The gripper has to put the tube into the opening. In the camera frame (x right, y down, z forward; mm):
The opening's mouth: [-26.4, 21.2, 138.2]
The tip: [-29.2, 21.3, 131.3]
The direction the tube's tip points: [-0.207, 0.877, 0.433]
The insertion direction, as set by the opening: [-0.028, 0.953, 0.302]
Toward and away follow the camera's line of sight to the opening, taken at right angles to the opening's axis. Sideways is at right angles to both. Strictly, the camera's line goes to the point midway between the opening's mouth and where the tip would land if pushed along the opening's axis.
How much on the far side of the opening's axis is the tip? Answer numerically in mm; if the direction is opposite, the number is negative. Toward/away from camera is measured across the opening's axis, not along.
-5.8
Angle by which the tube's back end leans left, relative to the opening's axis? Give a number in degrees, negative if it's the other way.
-8.3
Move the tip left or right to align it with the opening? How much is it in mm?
right, 4.1 mm
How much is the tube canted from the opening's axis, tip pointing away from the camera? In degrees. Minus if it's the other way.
10.6
